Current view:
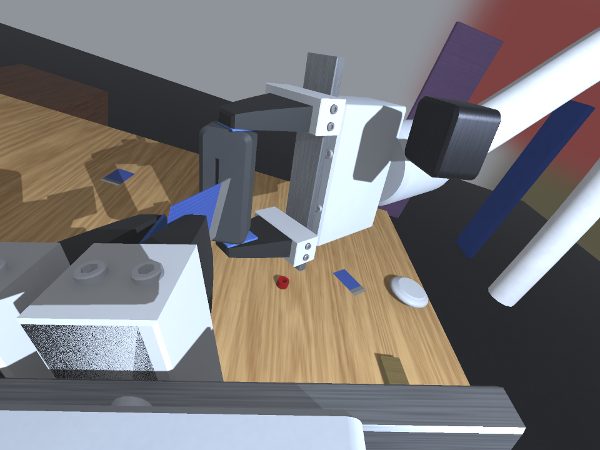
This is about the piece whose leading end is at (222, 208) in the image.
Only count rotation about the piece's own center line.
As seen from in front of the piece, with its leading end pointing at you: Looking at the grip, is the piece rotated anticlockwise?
Yes
